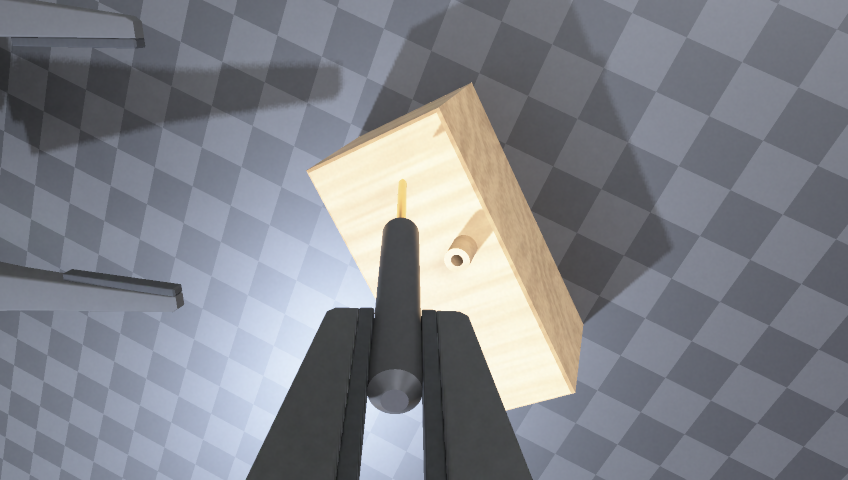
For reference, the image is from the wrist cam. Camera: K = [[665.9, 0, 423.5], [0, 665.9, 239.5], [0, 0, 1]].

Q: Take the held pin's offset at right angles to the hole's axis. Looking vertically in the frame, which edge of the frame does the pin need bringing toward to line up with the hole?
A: The bottom edge
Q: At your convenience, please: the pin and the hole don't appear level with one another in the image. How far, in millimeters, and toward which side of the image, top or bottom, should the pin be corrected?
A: Toward the bottom, 21.9 mm
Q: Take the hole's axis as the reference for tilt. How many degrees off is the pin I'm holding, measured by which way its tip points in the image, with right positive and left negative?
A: -17°
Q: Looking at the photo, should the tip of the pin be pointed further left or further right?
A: It should be pointed further right.
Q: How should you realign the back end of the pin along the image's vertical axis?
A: Tilt it up
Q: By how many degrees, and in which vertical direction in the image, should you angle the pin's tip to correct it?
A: 3° down
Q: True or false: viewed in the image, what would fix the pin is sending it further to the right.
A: True
